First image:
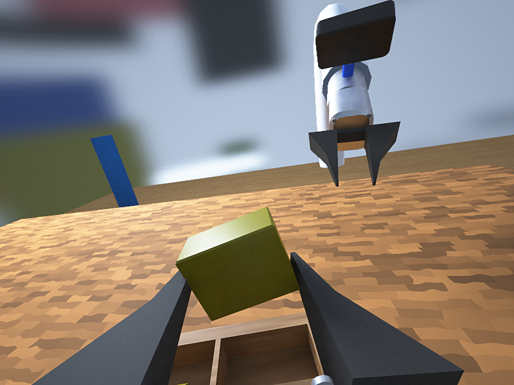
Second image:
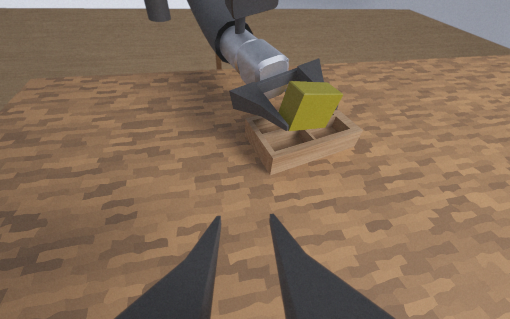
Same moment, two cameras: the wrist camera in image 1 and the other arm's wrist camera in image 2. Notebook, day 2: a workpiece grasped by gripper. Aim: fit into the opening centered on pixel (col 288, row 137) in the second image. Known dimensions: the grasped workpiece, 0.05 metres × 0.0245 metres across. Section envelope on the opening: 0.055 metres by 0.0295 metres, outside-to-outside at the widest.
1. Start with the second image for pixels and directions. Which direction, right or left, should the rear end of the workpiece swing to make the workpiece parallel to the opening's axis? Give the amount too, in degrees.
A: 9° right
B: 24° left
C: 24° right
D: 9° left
D

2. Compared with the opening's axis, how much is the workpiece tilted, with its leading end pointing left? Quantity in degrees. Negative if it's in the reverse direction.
9

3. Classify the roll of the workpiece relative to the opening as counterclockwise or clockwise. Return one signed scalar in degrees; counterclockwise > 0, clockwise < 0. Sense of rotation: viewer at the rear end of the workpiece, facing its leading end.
1

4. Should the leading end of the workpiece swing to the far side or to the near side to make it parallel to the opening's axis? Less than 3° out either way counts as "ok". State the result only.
far side

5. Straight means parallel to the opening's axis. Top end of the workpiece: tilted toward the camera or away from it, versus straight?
Away

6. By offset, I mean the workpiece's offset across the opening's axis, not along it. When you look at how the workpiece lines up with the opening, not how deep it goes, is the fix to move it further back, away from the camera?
Yes

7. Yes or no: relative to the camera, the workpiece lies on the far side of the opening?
No

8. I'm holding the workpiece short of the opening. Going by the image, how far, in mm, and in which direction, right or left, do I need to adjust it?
10 mm, left

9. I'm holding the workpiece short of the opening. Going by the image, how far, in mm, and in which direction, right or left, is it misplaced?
10 mm, right
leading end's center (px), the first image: (254,289)
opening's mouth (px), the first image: (266,355)
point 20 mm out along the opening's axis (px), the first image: (260,329)
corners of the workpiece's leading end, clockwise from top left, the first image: (218,289), (289,263), (298,289), (214,320)
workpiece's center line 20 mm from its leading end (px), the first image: (241,262)
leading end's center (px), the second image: (301,123)
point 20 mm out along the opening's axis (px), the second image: (291,124)
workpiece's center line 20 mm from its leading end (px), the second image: (308,106)
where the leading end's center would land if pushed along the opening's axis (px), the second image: (295,145)
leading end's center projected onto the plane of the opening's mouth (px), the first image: (263,331)

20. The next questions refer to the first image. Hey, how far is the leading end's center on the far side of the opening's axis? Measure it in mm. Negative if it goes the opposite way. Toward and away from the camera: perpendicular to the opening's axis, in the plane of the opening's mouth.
15

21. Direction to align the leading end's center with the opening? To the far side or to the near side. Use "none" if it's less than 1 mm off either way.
near side
